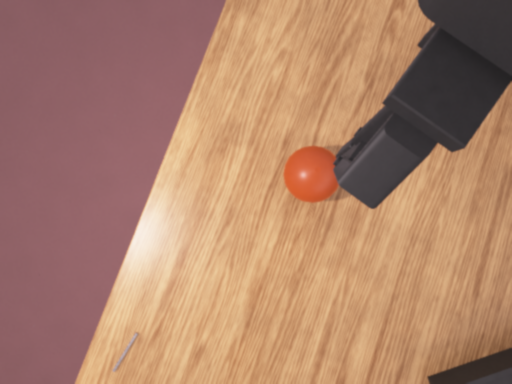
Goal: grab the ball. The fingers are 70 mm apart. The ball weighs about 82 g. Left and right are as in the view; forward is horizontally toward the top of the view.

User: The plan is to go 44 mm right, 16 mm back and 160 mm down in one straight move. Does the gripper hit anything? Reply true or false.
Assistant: false
